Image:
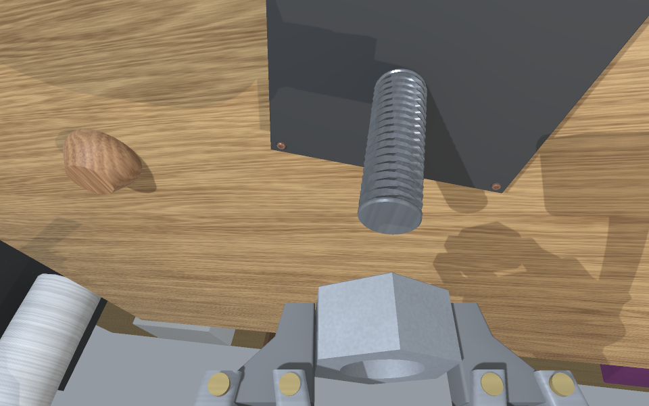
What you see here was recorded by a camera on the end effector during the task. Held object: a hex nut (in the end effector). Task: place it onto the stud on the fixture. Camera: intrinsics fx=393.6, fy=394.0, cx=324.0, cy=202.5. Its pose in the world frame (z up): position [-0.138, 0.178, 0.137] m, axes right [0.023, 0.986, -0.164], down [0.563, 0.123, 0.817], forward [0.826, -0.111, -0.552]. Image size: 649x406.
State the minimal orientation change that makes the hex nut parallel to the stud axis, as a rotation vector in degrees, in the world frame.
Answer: [9, 0, 0]

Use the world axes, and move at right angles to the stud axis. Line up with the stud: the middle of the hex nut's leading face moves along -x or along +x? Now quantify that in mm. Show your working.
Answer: Move right ≈ 1.2 mm, along [-0.06, 1.00, 0.00]
Move farther from the camera ≈ 0.1 mm, along [1.00, 0.06, 0.00]
x: 1.2 × -0.06 + 0.1 × 1.0 = 0.0 mm
Answer: 0.0 mm

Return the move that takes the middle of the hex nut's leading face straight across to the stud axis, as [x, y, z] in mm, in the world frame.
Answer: [0.1, 1.2, 0.0]

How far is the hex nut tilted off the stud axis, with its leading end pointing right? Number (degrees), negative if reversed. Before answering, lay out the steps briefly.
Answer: Leading end at x=377, y=301
10 mm back along its center line: x=380, y=339
If it were straight, that would be at x=373, y=339
The difference has a component of 6.7 px right
At about 4.06 px/mm, that's 6.7 / 4.06 = 1.7 mm
Its back end leans asin(1.7 / 10) = 10° that way, so its leading end points left
Answer: -10

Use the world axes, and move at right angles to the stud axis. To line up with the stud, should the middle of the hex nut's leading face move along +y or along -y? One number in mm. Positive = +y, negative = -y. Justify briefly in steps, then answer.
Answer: Move right ≈ 1.2 mm, along [-0.06, 1.00, 0.00]
Move farther from the camera ≈ 0.1 mm, along [1.00, 0.06, 0.00]
y: 1.2 × 1.0 + 0.1 × 0.06 = 1.2 mm
Answer: +1.2

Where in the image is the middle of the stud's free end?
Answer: x=389, y=219

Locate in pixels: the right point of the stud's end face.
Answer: x=419, y=222

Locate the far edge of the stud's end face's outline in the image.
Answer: x=387, y=234

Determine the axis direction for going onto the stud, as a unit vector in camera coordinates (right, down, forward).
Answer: [0.16, -0.82, 0.55]

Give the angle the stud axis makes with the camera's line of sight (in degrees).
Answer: 57

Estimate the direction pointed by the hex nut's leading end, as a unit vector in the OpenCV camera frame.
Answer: [0.00, -0.82, 0.57]

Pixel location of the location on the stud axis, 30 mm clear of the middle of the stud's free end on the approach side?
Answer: x=380, y=316

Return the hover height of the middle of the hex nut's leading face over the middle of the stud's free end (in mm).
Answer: 26.0

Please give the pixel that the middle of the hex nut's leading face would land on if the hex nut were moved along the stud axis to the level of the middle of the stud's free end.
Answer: x=385, y=218
